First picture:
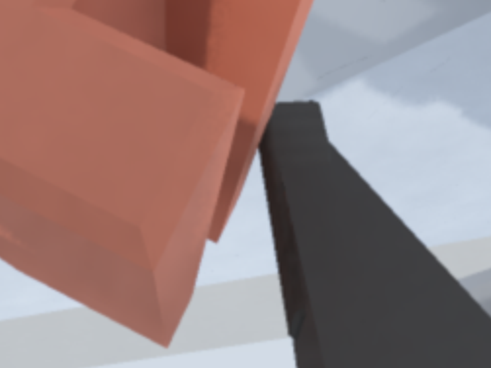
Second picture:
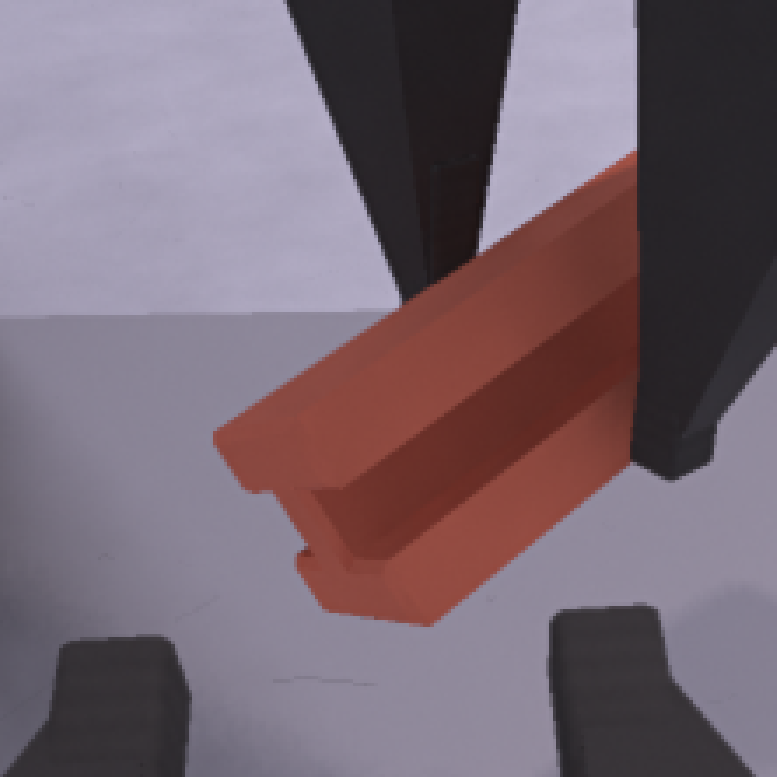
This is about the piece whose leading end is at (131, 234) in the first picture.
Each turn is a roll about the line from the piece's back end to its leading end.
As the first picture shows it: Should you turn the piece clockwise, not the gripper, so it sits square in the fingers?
no
